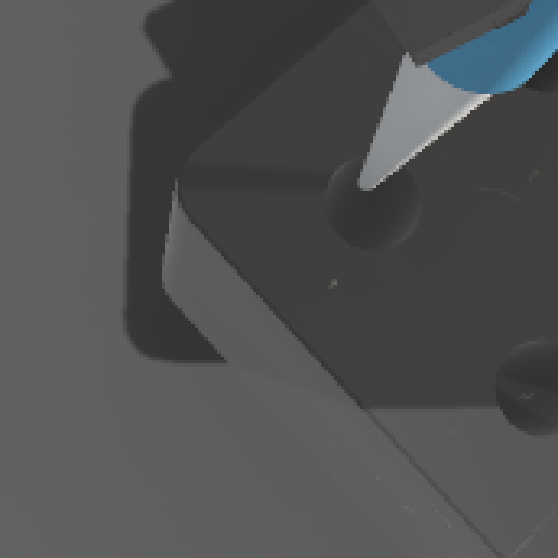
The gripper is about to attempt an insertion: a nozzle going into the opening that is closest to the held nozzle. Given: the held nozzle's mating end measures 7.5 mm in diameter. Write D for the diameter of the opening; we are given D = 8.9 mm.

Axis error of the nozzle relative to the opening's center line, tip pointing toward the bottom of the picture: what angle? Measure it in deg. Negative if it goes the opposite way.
0
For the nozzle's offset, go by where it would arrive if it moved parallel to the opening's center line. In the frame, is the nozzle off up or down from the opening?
up
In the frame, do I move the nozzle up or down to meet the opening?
down
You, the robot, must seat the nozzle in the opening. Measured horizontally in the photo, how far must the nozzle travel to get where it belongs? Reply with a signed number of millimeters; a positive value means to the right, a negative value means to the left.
+0.6 mm
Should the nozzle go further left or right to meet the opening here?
right
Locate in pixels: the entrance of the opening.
(373, 202)
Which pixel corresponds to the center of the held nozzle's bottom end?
(366, 182)
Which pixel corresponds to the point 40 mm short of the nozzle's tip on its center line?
(463, 49)
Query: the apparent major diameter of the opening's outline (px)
98 px
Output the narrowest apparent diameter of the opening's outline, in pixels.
94 px
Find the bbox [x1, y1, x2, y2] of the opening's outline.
[325, 155, 421, 250]
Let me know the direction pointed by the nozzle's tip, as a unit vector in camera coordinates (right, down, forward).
[-0.10, 0.19, 0.98]
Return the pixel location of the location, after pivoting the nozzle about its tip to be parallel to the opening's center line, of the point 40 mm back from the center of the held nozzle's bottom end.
(463, 49)
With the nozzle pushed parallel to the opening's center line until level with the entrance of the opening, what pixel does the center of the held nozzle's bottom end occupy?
(366, 183)
